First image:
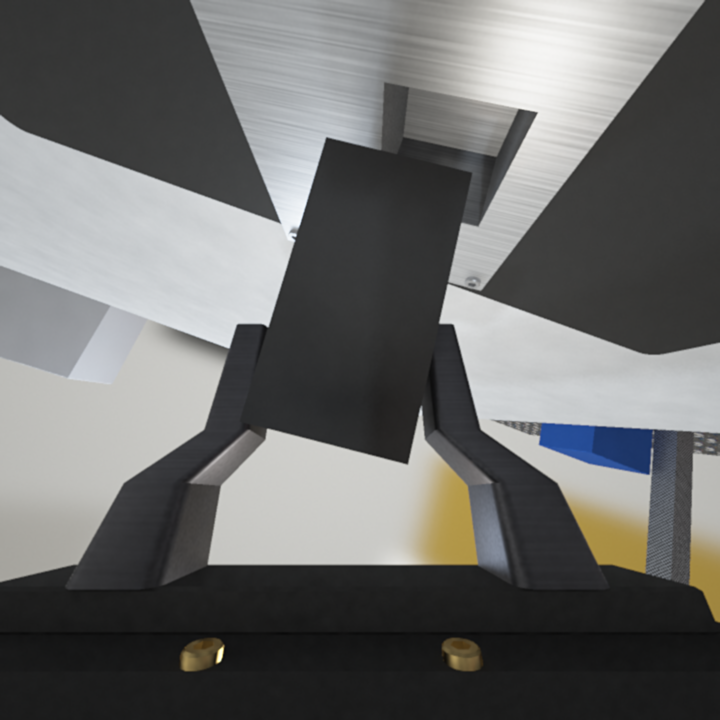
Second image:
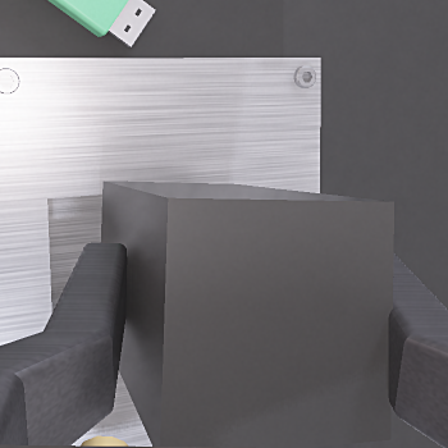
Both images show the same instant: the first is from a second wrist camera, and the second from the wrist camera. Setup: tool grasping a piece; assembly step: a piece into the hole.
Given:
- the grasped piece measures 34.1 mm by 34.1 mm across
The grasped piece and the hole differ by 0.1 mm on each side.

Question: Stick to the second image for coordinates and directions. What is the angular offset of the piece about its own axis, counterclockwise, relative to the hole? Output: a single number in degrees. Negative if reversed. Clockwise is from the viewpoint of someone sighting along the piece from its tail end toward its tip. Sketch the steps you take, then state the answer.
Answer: Across its tip, its midline runs from (166, 321) to (171, 182)
Matched to the hole, that would run from (172, 320) to (165, 182)
So it's rolled about 5° clockwise
So: -5
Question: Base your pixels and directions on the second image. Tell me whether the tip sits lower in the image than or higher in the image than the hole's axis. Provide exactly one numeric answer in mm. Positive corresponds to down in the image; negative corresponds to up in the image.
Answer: -4.2
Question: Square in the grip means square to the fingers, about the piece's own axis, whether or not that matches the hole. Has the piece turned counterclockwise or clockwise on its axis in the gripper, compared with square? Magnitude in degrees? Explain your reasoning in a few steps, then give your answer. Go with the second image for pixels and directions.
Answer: Across its tip, its midline runs from (166, 321) to (171, 182)
Square in the fingers, that would run from (168, 321) to (169, 182)
So it's rolled about 1° clockwise
So: clockwise, 1°
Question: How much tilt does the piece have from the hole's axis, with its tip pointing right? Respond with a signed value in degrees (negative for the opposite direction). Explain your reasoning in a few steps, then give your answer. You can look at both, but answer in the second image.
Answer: Tip at (169, 251)
50 mm back along its center line: (243, 298)
If it were straight, that would be at (261, 330)
The difference has a component of 17.4 px left
At about 5.57 px/mm, that's 17.4 / 5.57 = 3.1 mm
Its tail end leans asin(3.1 / 50) = 4° that way, so its tip points right
So: +4
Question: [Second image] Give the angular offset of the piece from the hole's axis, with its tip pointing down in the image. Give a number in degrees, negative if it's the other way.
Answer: +6
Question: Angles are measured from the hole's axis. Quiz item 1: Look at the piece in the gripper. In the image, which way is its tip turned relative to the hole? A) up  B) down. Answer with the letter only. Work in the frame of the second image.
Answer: B
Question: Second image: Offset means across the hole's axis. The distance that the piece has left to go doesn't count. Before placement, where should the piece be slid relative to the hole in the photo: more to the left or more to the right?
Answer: It should be slid more to the left.
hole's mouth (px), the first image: (440, 168)
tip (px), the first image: (389, 205)
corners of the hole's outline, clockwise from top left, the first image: (384, 82), (538, 111), (478, 226), (378, 202)
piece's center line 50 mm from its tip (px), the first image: (345, 374)
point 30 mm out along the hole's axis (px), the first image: (411, 258)
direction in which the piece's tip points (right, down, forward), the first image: [0.24, -0.96, 0.13]
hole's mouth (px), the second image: (116, 258)
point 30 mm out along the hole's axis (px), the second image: (147, 296)
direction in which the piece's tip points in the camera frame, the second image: [-0.24, 0.03, 0.97]
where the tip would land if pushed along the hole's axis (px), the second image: (155, 239)
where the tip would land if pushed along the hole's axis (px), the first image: (401, 172)
